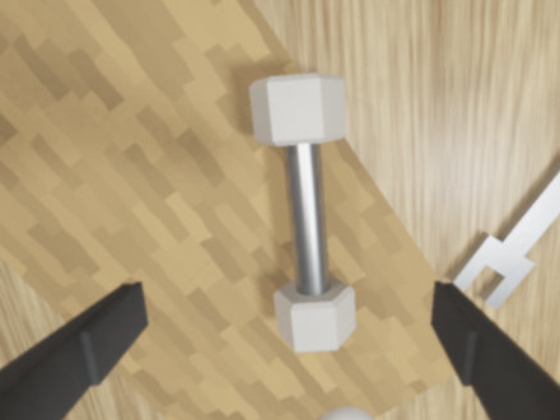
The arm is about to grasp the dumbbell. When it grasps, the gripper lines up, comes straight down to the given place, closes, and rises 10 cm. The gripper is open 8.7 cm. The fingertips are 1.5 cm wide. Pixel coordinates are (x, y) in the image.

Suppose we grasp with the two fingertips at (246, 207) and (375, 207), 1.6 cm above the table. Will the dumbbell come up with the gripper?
Yes.
